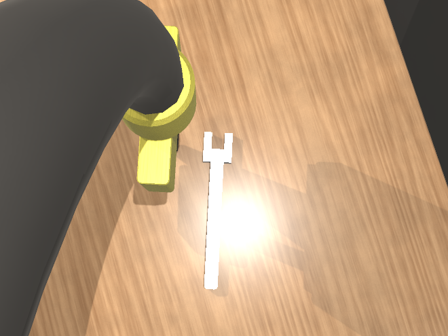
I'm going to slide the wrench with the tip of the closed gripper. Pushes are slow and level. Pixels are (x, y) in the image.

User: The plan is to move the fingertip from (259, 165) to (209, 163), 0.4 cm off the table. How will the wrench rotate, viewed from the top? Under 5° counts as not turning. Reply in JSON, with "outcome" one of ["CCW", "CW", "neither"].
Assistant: {"outcome": "CCW"}
